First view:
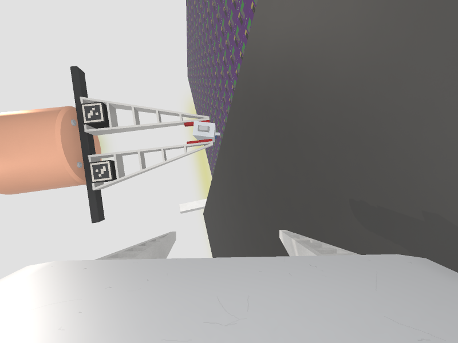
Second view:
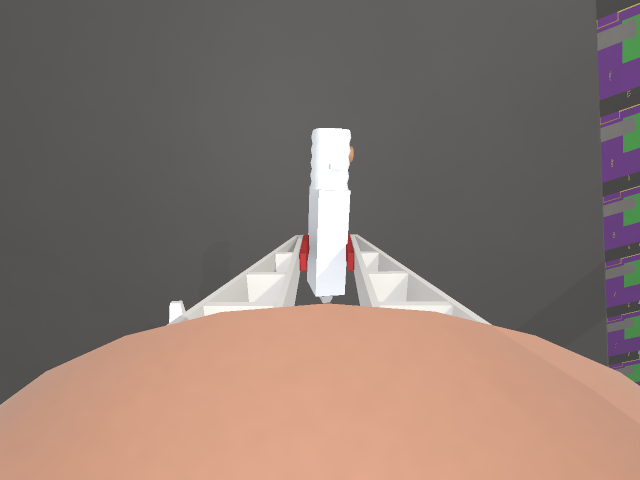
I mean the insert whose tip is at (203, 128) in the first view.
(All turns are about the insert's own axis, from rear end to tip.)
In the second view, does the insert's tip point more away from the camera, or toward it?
Away

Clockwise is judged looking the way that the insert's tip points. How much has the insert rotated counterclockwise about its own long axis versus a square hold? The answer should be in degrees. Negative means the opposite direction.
14

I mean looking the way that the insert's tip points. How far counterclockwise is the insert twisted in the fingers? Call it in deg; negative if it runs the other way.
14
